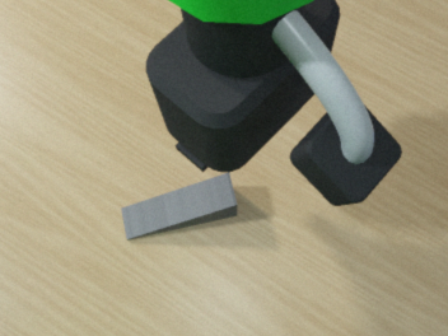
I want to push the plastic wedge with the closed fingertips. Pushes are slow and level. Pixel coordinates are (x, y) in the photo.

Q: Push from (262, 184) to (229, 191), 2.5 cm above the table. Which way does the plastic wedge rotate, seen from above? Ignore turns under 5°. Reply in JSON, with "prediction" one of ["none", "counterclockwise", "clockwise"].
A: {"prediction": "none"}
